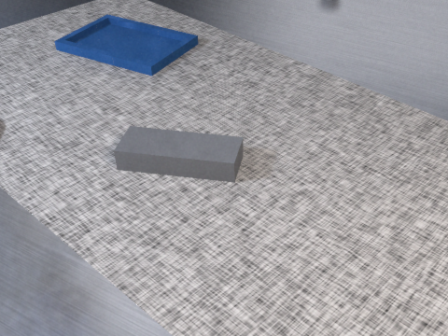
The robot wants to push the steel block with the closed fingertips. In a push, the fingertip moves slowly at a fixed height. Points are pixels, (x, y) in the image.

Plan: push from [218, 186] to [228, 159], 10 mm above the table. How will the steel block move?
It slides, and turns counterclockwise by about 25° (seen from above).
